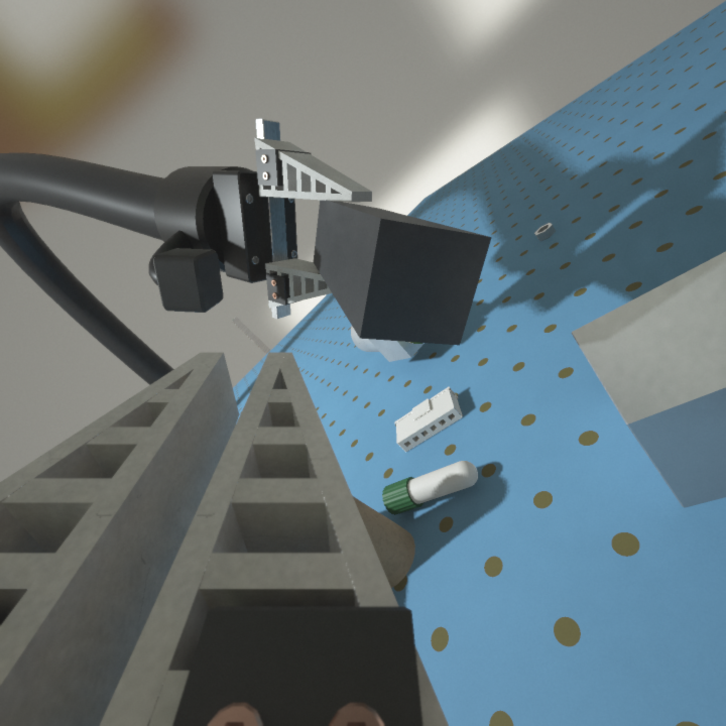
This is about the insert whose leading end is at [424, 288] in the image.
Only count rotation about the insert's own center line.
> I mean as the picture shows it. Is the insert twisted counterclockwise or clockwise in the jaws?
Clockwise
